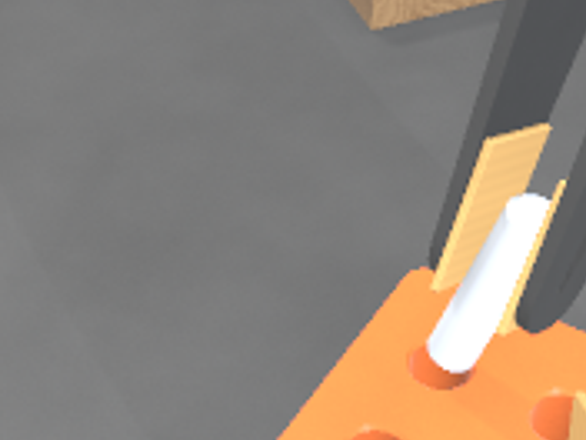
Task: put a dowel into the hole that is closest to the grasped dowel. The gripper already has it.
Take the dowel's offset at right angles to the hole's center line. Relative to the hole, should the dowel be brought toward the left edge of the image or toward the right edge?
It should be brought toward the left edge.

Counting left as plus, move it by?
1.3 mm

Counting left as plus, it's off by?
-1.3 mm

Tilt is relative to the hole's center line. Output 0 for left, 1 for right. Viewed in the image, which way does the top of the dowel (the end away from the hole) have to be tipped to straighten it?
0
